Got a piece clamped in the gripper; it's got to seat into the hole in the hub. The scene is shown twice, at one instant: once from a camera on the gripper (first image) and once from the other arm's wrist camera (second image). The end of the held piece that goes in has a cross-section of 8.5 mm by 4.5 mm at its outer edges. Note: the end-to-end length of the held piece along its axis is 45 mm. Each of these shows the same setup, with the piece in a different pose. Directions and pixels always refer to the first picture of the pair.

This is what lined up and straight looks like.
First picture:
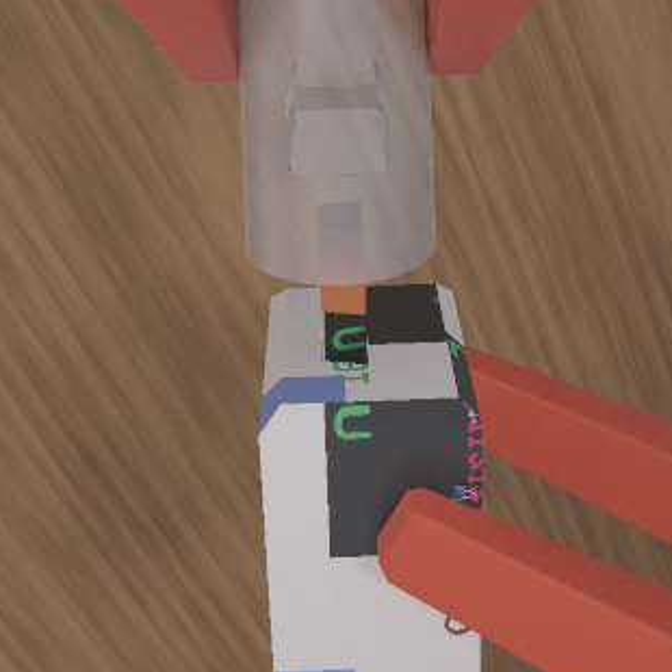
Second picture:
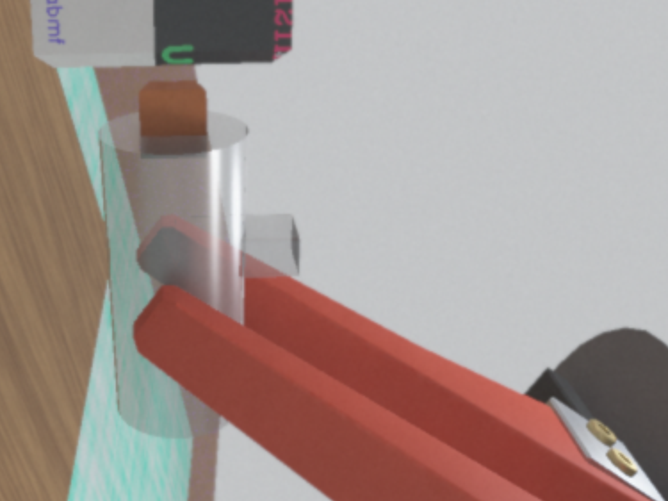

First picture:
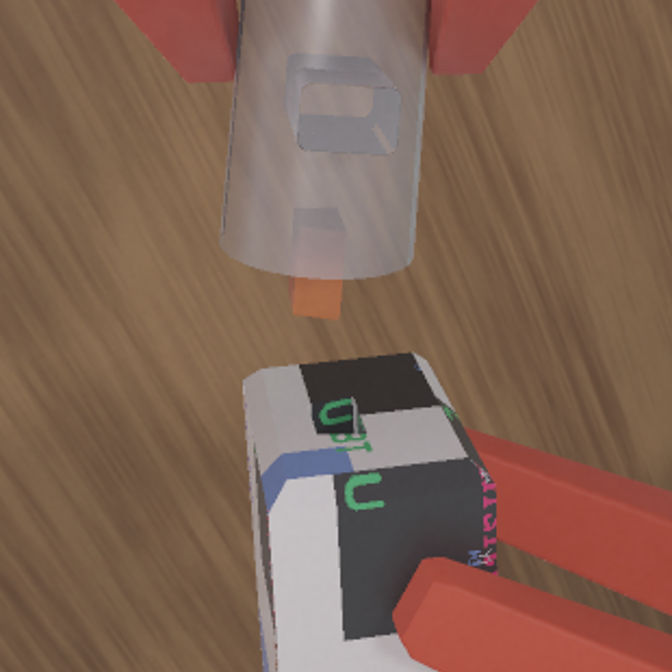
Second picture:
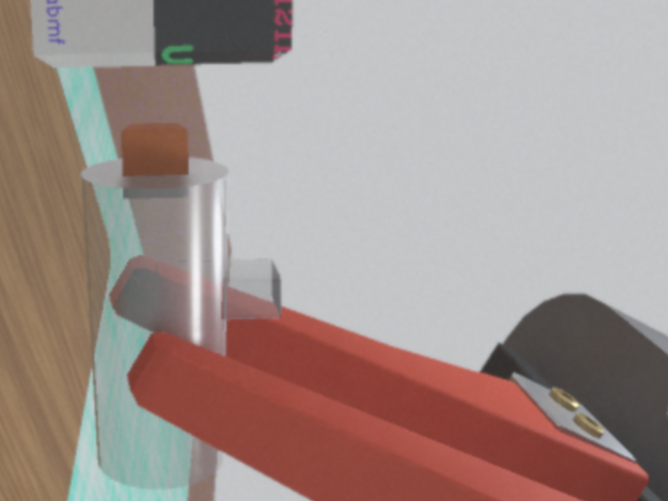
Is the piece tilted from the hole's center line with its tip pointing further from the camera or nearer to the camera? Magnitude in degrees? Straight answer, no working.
nearer, 1°

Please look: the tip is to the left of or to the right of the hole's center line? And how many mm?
left, 2 mm
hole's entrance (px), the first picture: (335, 416)
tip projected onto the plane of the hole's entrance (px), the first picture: (317, 407)
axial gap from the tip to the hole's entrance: 11 mm
